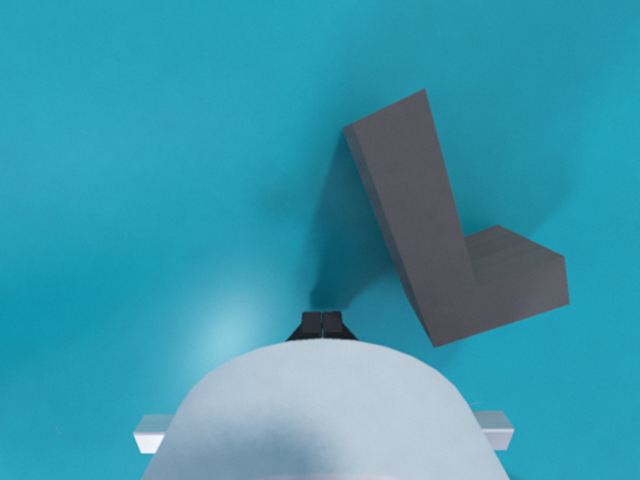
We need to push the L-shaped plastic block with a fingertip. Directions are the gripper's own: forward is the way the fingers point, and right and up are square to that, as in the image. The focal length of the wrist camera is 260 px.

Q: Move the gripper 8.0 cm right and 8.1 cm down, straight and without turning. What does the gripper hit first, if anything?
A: Nothing

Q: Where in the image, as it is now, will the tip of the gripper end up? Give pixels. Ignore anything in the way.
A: (460, 433)
